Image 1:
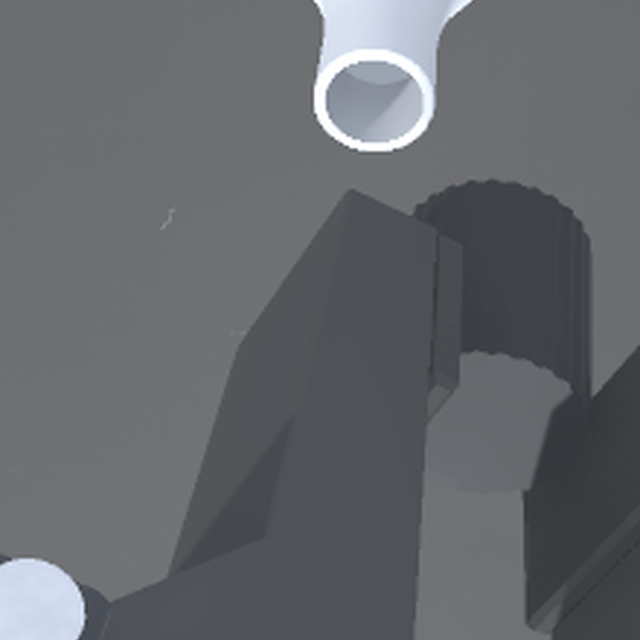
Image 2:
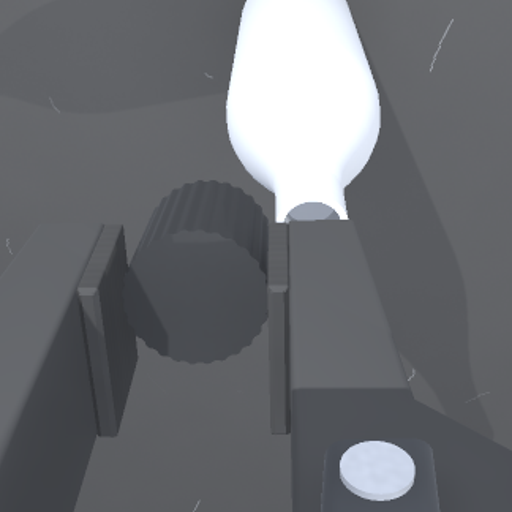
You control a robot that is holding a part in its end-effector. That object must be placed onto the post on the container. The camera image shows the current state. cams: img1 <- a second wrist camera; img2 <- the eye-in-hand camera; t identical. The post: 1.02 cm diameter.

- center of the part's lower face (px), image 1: (495, 251)
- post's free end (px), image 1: (374, 102)
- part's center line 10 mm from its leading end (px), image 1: (487, 344)
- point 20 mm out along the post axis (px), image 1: (358, 252)
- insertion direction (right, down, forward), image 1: [-0.01, -0.49, 0.87]
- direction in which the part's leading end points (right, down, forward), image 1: [0.06, -0.59, 0.81]
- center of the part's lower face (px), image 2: (209, 239)
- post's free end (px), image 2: (312, 228)
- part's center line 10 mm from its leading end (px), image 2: (202, 270)
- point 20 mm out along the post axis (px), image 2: (318, 308)
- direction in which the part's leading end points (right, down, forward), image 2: [-0.02, -0.35, 0.94]
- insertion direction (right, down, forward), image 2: [-0.02, -0.47, 0.88]
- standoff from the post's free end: 0.008 m
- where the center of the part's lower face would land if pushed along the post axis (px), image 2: (214, 210)
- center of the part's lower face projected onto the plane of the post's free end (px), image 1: (493, 193)

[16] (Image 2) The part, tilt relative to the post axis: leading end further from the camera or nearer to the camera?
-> further

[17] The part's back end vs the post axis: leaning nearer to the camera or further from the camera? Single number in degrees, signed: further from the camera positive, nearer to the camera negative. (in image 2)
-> -8

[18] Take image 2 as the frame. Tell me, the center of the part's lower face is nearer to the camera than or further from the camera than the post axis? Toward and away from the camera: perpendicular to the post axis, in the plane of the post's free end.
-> nearer

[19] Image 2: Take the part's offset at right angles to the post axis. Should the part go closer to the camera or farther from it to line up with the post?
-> Farther
